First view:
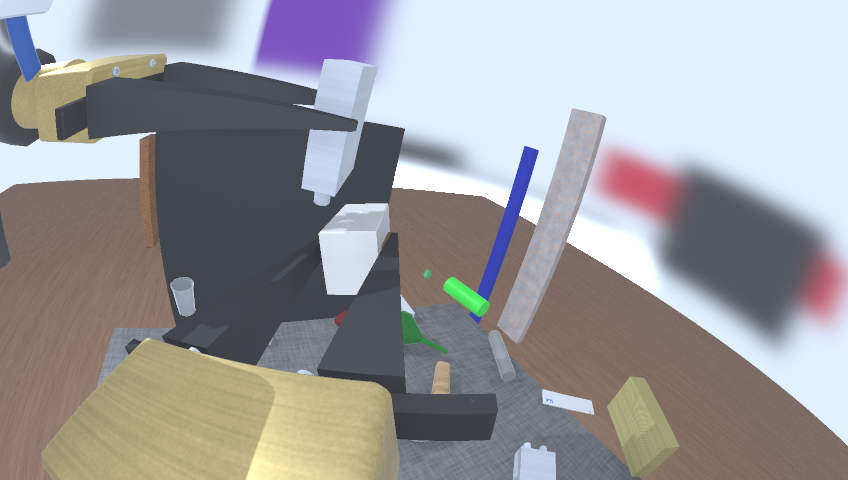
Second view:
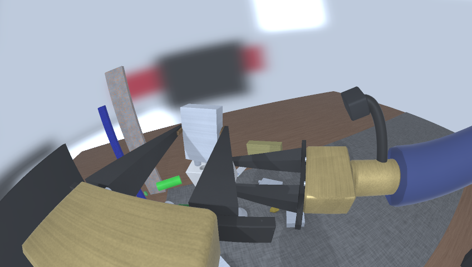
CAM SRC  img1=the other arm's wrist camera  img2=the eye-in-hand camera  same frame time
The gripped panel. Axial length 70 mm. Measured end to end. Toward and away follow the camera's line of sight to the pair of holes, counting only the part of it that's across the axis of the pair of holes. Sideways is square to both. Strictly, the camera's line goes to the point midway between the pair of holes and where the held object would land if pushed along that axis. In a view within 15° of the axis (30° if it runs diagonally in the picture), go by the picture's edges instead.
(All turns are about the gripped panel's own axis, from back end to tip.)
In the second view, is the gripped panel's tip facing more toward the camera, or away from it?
away

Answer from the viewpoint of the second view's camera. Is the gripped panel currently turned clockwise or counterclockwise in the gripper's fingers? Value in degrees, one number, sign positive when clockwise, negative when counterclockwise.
12

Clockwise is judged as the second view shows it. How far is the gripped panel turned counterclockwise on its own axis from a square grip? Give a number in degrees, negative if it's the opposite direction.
-12
